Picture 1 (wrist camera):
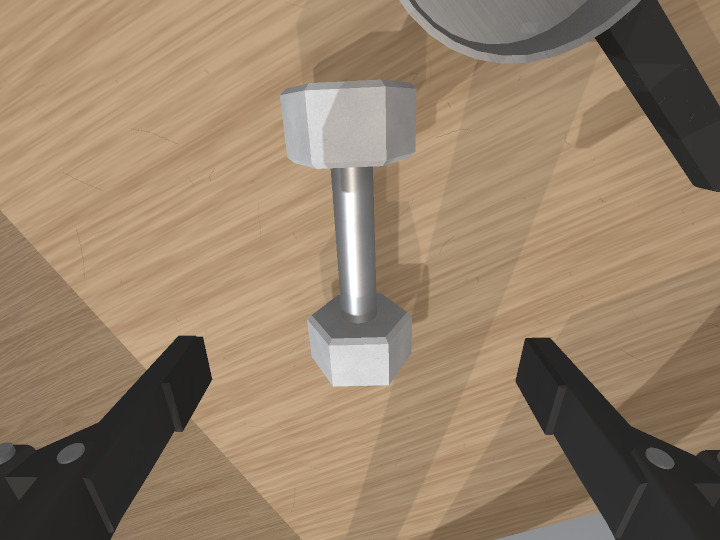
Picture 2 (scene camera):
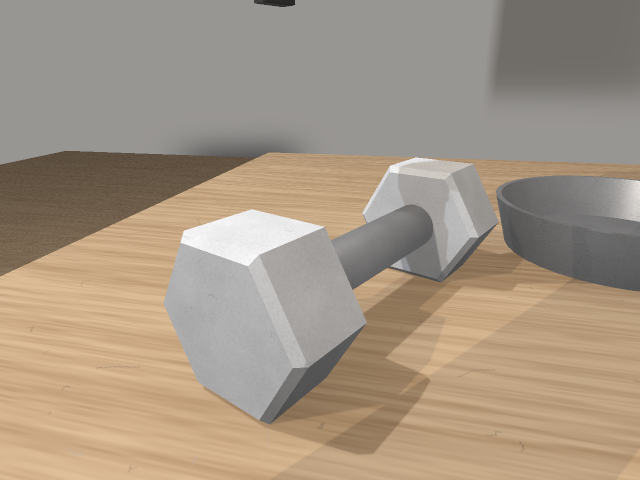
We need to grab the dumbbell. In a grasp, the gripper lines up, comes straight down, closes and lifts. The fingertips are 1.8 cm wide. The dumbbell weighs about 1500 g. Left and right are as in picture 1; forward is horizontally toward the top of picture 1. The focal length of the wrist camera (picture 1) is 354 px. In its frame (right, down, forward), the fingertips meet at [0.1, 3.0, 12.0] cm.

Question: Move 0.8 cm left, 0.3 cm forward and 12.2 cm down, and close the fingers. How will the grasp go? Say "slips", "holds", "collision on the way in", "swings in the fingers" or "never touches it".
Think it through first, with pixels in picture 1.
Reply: Open fingertips: [270, 234] and [432, 235]
Their height above the table: 1.9 cm
Way in: clear.
The fingers overlap it by 2.4 cm from their tips.
Width at the pads: 2.4 cm
Once gripped, the pads press on it head-on.
Weight: about 1500 g
Center of mass: [355, 244], 0.2 cm horizontally from the middle of where it's gripped
The pads can hold that.
Answer: holds
